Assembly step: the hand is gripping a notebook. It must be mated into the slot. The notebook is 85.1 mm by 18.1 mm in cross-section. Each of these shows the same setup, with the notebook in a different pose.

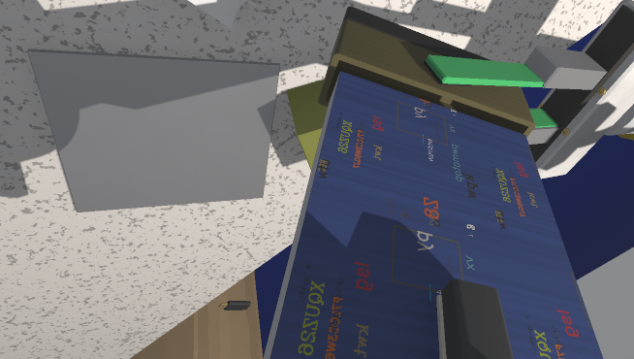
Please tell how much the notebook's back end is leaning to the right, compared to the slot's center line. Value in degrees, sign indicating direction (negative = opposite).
0

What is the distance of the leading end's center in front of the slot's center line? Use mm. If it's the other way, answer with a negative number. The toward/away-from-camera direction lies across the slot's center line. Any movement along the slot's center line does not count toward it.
0.0

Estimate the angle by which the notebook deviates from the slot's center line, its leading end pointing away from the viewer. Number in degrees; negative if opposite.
0
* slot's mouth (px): [428, 114]
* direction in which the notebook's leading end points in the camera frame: [0.01, -0.63, 0.78]

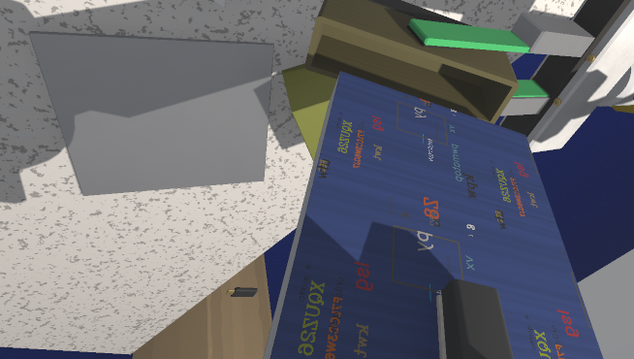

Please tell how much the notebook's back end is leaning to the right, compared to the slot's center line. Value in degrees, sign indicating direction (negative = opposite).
0

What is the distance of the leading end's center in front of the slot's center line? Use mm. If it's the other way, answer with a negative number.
-11.3

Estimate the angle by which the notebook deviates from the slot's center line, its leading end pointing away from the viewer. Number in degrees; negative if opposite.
0
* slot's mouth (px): [413, 76]
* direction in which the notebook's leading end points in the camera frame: [0.01, -0.63, 0.78]

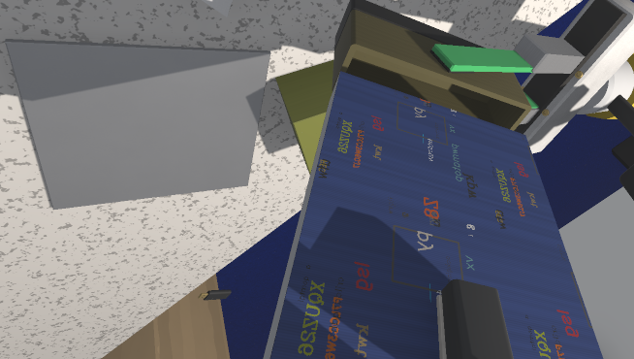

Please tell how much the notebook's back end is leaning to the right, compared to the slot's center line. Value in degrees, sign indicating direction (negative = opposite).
-5

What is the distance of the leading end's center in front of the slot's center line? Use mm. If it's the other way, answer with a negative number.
3.9

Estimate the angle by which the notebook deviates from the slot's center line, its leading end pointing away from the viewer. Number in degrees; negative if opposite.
4
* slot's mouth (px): [436, 99]
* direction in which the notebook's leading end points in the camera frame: [0.01, -0.63, 0.78]

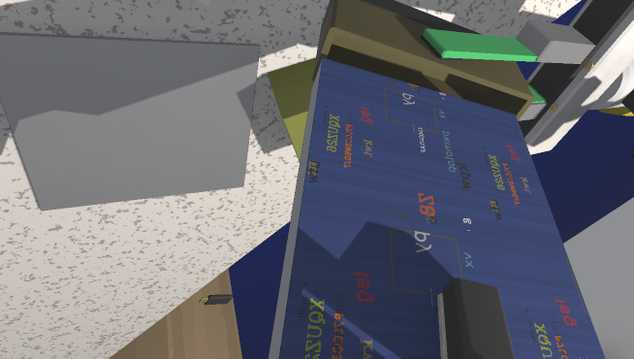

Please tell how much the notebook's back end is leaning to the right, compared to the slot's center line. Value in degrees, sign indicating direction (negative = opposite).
-1

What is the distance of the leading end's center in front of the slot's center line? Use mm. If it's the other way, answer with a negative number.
-1.1

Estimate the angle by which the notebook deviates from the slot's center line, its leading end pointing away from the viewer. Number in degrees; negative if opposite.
-4
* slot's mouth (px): [427, 89]
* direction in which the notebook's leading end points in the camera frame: [-0.05, -0.70, 0.71]

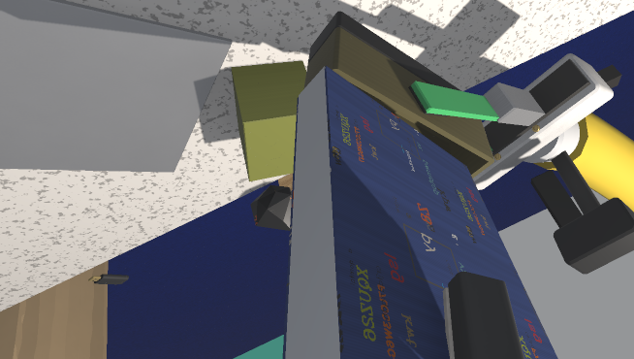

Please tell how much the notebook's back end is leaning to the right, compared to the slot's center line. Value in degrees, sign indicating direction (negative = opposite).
6

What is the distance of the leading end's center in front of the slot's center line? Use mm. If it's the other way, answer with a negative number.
5.6

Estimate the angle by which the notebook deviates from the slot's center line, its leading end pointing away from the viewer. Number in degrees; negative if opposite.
8
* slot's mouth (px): [405, 137]
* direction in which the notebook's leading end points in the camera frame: [-0.18, -0.56, 0.81]

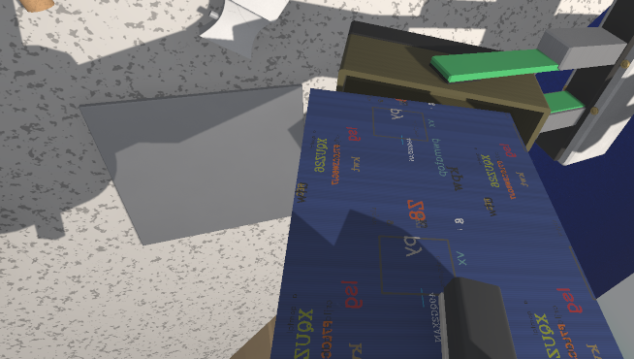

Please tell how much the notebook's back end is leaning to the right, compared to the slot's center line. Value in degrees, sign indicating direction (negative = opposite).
5

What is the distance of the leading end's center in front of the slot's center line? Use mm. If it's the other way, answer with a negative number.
4.0

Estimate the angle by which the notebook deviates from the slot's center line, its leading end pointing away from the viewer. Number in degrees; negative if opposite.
-2
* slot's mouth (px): [440, 114]
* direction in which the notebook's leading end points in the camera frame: [-0.08, -0.64, 0.76]

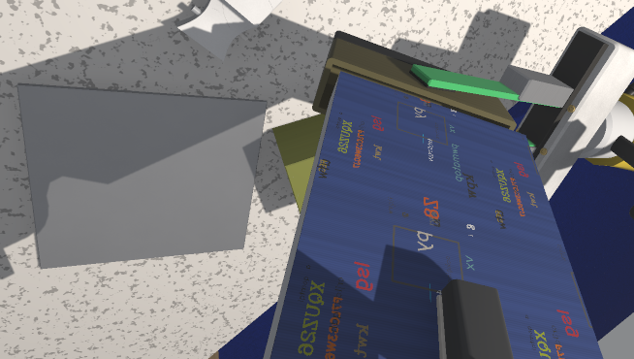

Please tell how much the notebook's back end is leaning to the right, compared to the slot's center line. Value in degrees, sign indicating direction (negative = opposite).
-7

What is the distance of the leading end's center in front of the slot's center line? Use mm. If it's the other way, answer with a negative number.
4.2

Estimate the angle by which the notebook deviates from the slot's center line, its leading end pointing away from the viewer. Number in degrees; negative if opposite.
-10
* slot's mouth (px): [417, 116]
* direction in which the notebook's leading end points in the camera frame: [0.01, -0.63, 0.78]

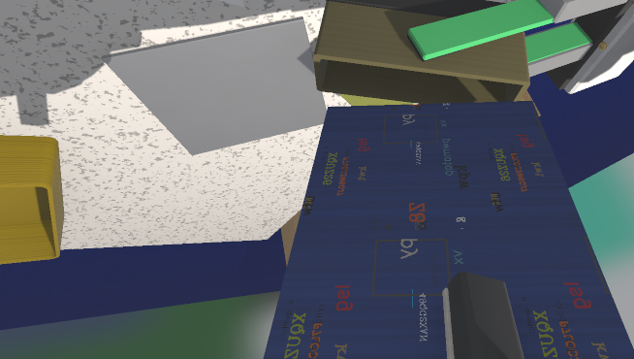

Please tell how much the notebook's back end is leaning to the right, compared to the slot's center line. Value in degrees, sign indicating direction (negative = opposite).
4

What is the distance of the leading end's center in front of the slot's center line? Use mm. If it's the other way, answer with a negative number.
-0.8

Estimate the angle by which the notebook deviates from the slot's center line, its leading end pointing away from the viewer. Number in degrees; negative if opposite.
20
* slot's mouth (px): [419, 86]
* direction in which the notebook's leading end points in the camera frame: [0.01, -0.63, 0.78]
